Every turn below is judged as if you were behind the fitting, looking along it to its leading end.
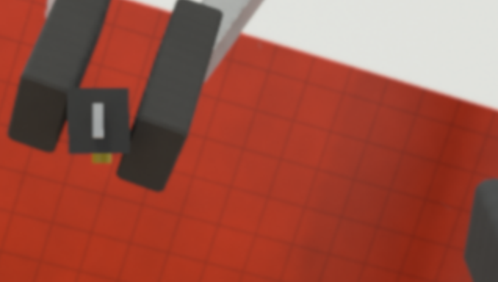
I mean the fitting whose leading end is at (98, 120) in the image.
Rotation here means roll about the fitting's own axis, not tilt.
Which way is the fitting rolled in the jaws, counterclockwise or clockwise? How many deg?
20° clockwise
